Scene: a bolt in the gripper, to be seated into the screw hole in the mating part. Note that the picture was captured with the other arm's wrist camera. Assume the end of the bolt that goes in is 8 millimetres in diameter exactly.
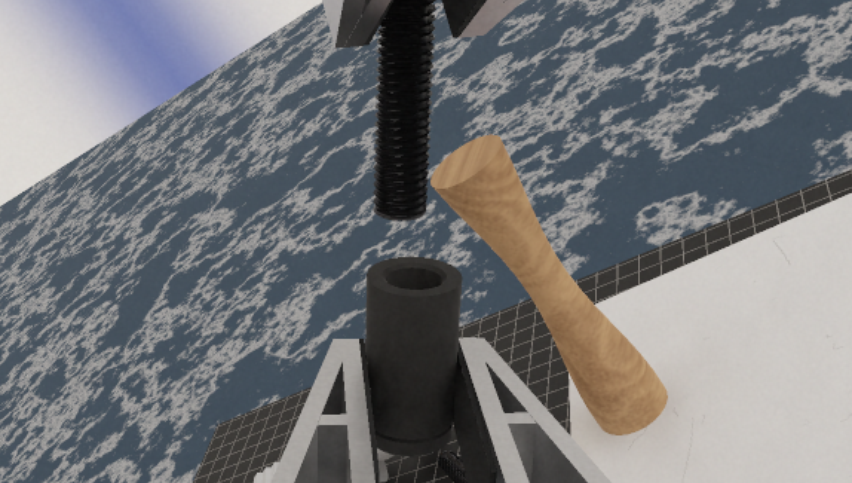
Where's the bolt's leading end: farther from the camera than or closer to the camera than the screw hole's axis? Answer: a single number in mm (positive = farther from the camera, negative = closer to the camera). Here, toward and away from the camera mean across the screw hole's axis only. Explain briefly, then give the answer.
Tip at [399, 211], screw hole at [414, 275]
Gap along the axis ≈ 8.1 mm
Pushed straight in, it lands at [398, 262]
Its miss has a component of 12.9 px farther from the camera
Scale that way ≈ 2.79 px/mm
Offset = 12.9 / 2.79 = 4.6 mm
Final answer: 4.6
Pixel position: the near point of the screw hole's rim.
[414, 287]
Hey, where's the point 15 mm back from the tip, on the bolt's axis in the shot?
[403, 111]
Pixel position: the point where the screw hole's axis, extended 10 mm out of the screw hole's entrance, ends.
[417, 211]
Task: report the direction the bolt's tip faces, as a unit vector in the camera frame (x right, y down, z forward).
[0.00, 0.89, 0.46]
